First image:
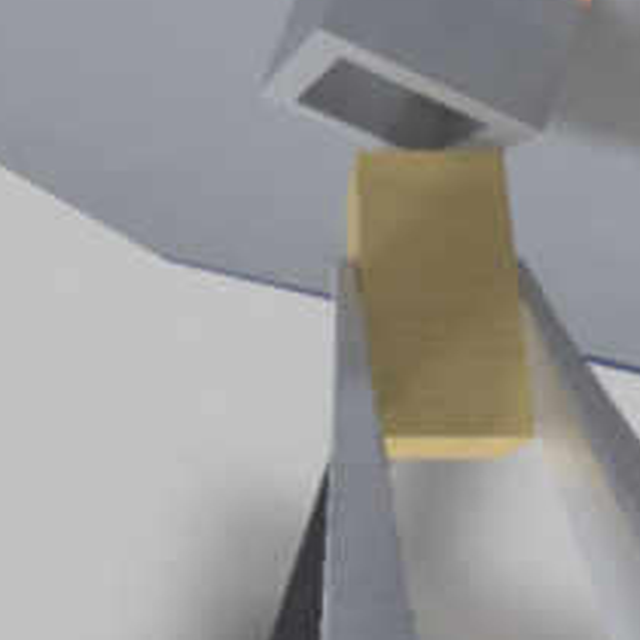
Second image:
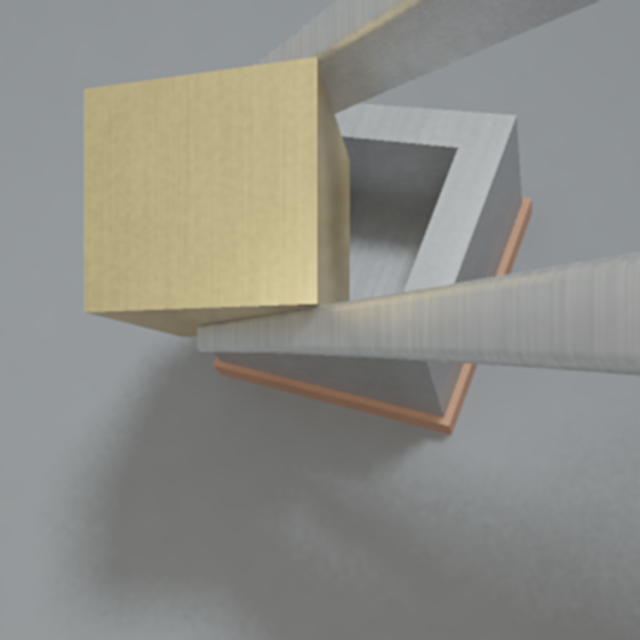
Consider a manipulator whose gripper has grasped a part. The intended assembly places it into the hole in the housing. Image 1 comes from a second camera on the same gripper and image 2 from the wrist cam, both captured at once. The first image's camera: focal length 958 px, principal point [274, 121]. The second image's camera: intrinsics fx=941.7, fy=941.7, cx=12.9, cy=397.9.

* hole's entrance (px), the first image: [386, 112]
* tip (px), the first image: [419, 179]
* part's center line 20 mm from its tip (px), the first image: [427, 289]
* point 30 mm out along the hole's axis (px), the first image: [329, 276]
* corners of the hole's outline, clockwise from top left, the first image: [294, 100], [341, 56], [492, 126], [424, 159]
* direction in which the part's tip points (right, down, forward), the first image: [0.00, -0.90, 0.44]
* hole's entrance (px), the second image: [336, 214]
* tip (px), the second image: [263, 252]
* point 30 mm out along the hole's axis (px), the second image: [290, 96]
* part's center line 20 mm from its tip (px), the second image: [238, 230]
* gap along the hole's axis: 6.7 mm
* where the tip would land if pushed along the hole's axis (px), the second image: [274, 273]
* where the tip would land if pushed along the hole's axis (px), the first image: [430, 145]
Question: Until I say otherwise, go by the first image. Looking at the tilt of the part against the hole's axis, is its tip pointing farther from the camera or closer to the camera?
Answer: farther
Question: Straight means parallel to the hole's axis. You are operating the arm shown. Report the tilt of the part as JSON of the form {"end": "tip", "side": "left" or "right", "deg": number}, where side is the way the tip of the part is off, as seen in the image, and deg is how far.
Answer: {"end": "tip", "side": "left", "deg": 20}
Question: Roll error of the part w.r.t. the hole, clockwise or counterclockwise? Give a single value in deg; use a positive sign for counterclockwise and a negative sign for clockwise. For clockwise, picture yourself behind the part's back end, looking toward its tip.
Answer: 17
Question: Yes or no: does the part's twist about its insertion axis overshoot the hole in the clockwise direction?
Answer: No
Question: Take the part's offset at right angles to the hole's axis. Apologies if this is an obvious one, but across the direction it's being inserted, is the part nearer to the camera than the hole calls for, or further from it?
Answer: further
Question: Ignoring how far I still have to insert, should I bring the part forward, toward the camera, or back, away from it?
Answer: I should bring it forward.
